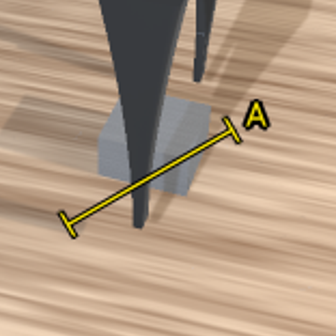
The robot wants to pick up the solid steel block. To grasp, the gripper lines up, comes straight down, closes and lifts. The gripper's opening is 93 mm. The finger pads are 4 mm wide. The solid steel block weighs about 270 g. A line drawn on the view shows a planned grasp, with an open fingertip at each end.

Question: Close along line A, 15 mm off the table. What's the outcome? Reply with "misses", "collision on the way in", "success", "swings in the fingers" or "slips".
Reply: slips
